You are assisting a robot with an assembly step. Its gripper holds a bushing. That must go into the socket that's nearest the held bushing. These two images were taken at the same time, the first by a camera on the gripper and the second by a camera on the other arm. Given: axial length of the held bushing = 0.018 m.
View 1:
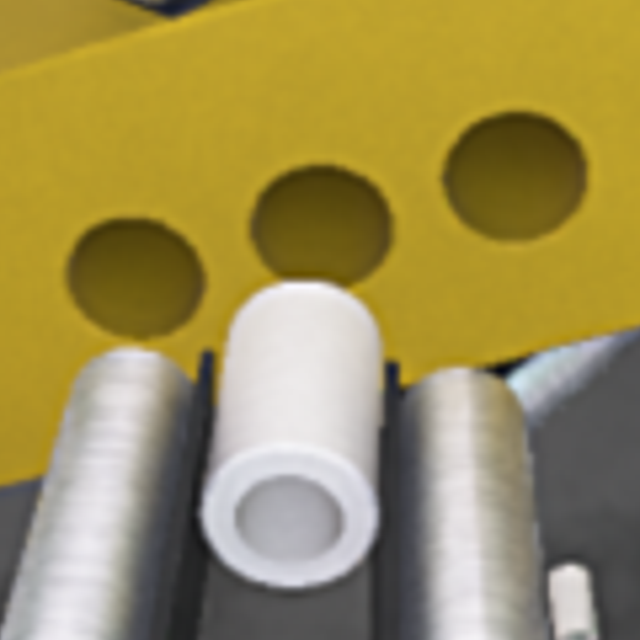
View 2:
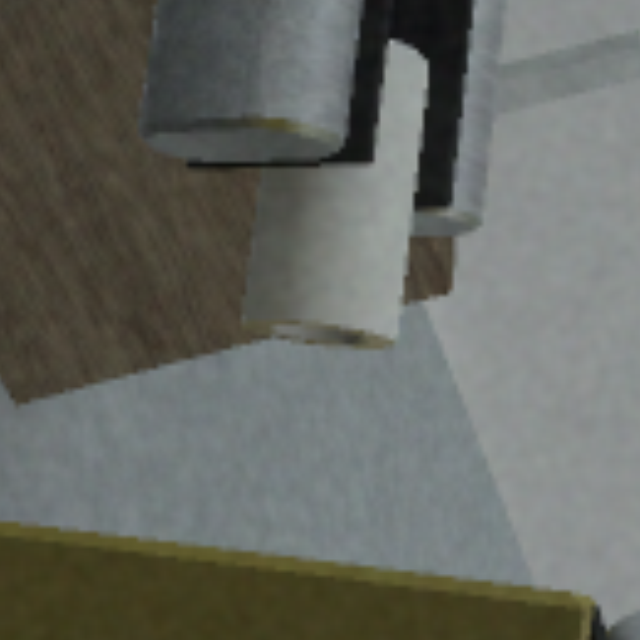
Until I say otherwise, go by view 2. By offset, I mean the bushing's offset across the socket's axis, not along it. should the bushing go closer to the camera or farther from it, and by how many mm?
closer to the camera, 1.1 mm

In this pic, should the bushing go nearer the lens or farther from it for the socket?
Nearer

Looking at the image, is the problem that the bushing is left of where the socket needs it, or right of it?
It's left of it.
